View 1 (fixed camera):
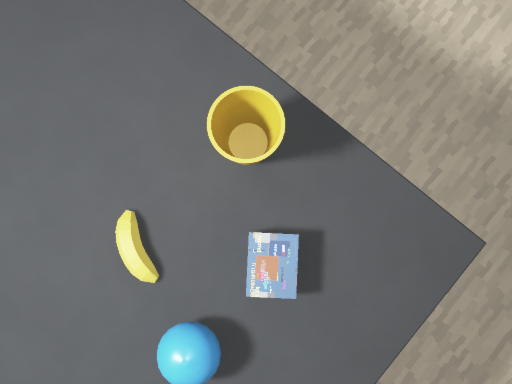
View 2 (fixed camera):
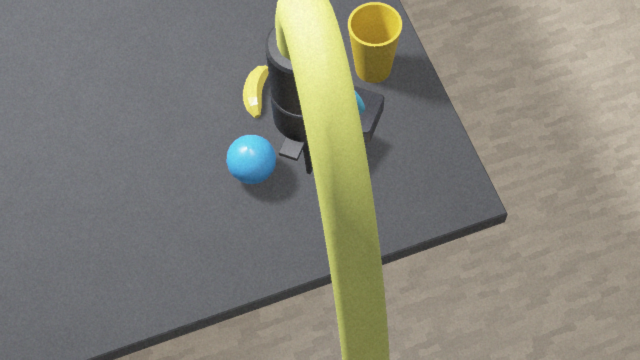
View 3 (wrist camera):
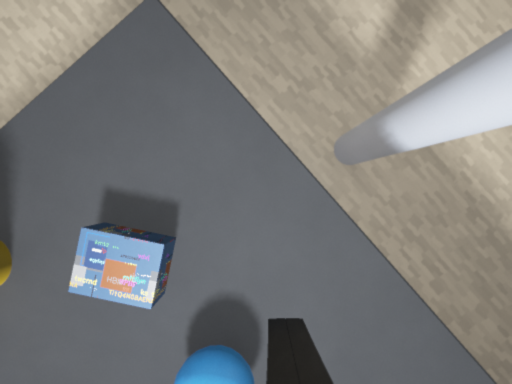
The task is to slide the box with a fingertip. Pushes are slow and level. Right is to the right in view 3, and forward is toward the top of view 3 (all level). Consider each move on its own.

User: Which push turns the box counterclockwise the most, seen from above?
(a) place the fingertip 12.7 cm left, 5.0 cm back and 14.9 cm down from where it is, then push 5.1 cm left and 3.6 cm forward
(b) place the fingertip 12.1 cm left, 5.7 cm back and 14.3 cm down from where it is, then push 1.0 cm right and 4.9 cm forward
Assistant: (b)

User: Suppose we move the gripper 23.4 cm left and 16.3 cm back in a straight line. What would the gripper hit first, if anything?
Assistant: Nothing

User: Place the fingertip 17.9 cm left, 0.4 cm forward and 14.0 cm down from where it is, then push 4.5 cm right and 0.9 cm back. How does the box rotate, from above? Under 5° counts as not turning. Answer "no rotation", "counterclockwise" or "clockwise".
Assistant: no rotation

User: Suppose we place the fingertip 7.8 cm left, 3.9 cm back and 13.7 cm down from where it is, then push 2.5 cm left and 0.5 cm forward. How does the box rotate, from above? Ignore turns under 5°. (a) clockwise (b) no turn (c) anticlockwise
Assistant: a

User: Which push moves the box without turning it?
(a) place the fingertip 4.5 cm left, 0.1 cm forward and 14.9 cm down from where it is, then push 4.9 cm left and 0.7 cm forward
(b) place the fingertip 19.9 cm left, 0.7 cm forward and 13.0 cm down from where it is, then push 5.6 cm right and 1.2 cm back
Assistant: (b)

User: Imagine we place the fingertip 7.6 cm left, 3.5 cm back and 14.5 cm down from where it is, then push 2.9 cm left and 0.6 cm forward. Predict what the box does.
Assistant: It slides, and turns clockwise by about 15° (seen from above).

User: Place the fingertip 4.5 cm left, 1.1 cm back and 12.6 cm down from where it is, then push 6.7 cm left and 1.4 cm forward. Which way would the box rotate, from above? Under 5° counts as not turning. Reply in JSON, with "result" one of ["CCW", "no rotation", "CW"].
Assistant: {"result": "CCW"}

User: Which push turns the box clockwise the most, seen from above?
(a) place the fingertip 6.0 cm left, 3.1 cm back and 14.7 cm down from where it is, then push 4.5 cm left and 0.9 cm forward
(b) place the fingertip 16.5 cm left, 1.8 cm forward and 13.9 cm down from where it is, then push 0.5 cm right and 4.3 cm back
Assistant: (a)
